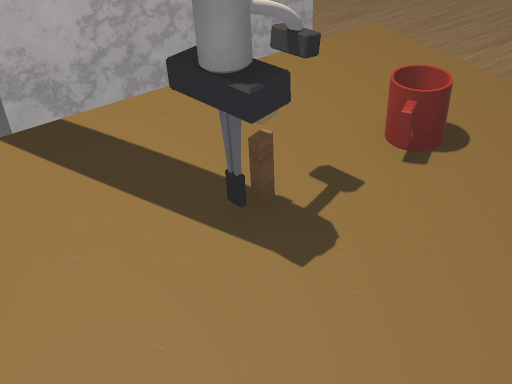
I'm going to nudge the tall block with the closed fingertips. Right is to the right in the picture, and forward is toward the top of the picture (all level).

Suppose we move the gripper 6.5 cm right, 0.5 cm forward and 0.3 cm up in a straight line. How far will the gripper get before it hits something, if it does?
About 2.5 cm
